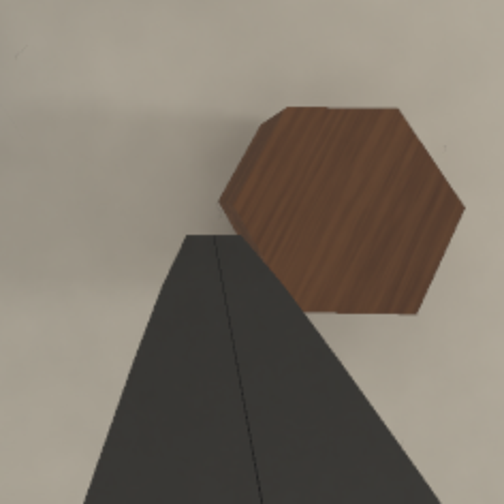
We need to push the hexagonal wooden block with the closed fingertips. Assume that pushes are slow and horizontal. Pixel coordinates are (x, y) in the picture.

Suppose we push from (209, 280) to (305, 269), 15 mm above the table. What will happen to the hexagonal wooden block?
It slides, and turns counterclockwise by about 25° (seen from above).
